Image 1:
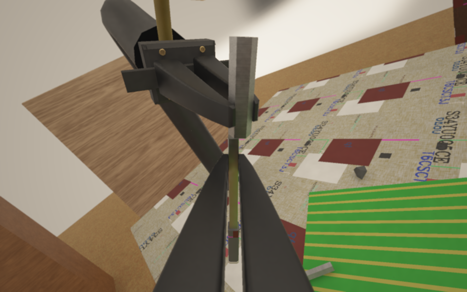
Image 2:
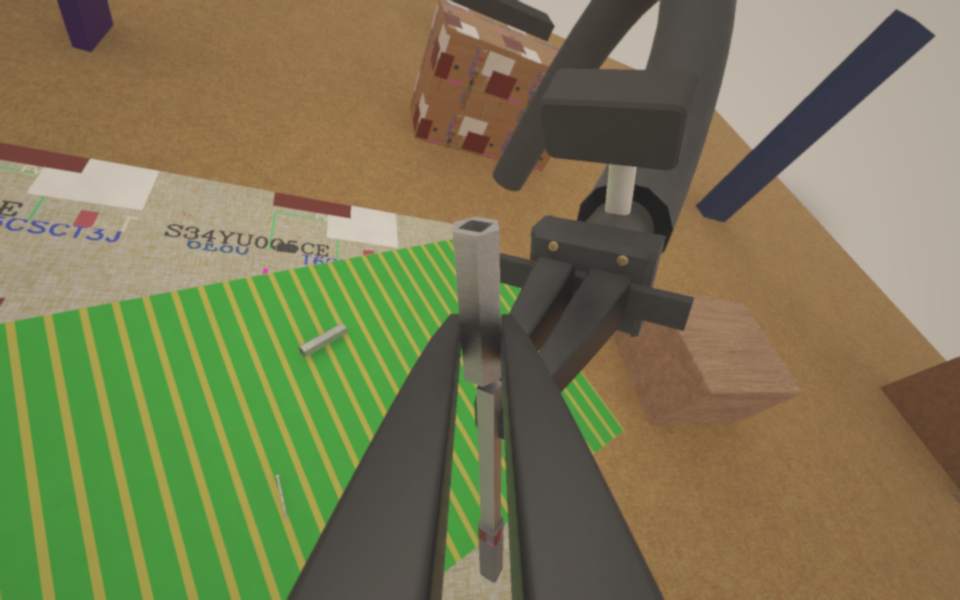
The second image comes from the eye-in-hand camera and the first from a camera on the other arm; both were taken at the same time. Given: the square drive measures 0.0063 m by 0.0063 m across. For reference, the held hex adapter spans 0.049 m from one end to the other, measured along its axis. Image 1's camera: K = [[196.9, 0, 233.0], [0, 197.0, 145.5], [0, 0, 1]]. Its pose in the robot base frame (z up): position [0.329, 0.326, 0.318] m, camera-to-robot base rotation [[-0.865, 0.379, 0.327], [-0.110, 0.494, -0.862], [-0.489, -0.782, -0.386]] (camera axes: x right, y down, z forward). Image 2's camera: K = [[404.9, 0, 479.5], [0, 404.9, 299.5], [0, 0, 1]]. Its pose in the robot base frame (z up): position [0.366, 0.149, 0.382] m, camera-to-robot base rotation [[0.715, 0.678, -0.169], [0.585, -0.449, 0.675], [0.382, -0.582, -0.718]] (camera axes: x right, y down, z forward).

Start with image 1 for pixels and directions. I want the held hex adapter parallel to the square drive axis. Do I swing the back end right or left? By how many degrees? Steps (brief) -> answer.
Leading end at [239, 134]
30 mm back along its center line: [241, 79]
If it were straight, that would be at [240, 79]
The difference has a component of 1.5 px right
At about 2.02 px/mm, that's 1.5 / 2.02 = 0.7 mm
Its back end leans asin(0.7 / 30) = 1° that way, so its leading end points left
=> 1 degree left
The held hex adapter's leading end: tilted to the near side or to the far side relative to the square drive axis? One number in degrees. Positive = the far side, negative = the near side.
0
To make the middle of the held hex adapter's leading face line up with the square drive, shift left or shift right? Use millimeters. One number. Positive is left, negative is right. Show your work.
Leading end at [239, 134], square drive at [233, 136]
Gap along the axis ≈ 2.3 mm
Pushed straight on, it lands at [239, 137]
Its miss has a component of 6.0 px right
Scale that way ≈ 1.72 px/mm
Offset = 6.0 / 1.72 = 3.5 mm
=> 3.5
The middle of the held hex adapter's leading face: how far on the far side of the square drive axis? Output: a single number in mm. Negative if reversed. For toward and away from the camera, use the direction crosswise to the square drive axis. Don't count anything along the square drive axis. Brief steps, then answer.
Image 1: leading end at [239, 134], square drive at [233, 136]
Image 2: leading end at [482, 372], square drive at [489, 385]
Let g be the gap along the axis, d the offset away from image 1's camera, and s the offset to the right in image 1
s ≈ 3.5 mm
In image 1 it looks 1.3 mm out along the axis: 0.89 g + 0.45 d - 0.01 s = 1.3
In image 2 it looks 3.8 mm out along the axis: 0.71 g - 0.61 d + 0.35 s = 3.8
Solving: g = 2.3 mm, d = -1.6 mm
=> -1.6
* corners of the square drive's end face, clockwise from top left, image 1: [228, 134], [238, 134], [239, 138], [227, 138]
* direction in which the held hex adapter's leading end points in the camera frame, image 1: [-0.02, 0.86, 0.50]
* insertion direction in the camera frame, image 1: [0.00, 0.87, 0.50]
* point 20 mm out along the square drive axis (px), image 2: [489, 333]
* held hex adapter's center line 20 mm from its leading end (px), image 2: [480, 320]
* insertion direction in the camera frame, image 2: [0.02, 0.84, 0.54]
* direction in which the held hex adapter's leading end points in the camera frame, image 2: [0.04, 0.85, 0.53]
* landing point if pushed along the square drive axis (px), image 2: [482, 378]
